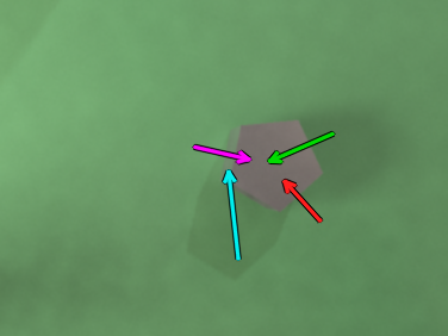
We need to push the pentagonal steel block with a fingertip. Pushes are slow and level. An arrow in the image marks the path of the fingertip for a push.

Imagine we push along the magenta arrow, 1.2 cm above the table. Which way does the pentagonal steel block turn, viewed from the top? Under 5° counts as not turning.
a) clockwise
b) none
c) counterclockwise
b

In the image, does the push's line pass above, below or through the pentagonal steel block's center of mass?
Through it

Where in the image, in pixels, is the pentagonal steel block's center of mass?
(267, 162)

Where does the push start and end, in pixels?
From (194, 147) to (248, 159)
